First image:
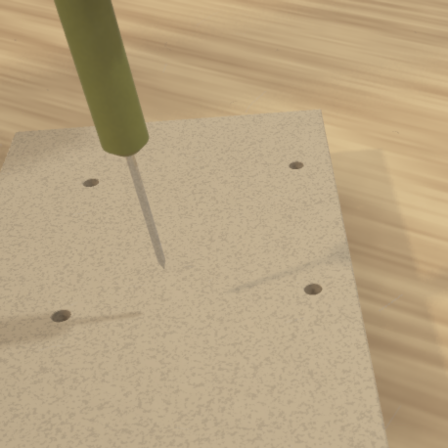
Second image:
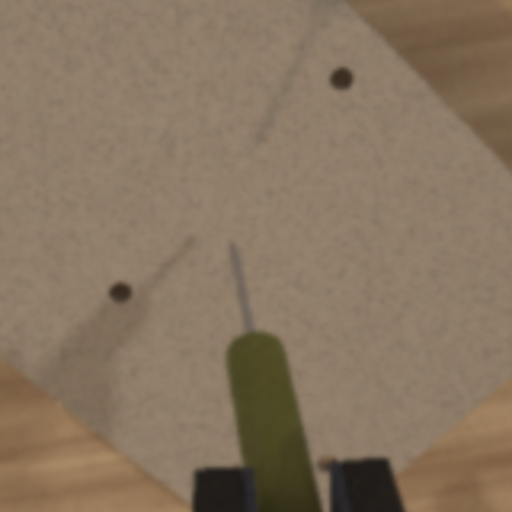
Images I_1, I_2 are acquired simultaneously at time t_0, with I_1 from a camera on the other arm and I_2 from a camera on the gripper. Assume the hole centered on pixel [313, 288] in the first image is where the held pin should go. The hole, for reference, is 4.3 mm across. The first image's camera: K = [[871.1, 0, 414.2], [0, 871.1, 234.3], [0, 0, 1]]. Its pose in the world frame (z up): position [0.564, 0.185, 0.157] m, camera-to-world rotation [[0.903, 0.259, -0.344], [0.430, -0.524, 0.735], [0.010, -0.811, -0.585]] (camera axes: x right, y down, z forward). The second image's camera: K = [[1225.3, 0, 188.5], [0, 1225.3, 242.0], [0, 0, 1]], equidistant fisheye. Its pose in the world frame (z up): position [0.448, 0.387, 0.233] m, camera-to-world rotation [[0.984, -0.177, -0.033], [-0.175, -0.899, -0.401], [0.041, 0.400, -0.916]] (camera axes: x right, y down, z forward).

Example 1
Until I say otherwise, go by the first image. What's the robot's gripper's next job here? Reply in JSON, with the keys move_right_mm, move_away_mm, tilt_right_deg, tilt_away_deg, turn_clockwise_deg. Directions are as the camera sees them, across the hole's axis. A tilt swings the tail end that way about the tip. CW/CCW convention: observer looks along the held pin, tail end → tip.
{"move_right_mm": 33.0, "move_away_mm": 1.3, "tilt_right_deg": 3, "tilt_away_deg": 5, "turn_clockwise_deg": 0}
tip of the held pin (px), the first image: [164, 268]
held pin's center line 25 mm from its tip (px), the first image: [137, 180]
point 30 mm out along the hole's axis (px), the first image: [305, 183]
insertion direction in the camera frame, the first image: [-0.01, 0.81, 0.58]
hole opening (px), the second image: [341, 79]
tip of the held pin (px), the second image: [231, 242]
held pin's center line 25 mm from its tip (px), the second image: [247, 320]
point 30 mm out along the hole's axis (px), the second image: [372, 132]
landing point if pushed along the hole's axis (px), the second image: [226, 214]
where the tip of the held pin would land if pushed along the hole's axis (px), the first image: [172, 312]
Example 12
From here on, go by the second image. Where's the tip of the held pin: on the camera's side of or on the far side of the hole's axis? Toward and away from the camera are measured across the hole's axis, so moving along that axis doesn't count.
far side
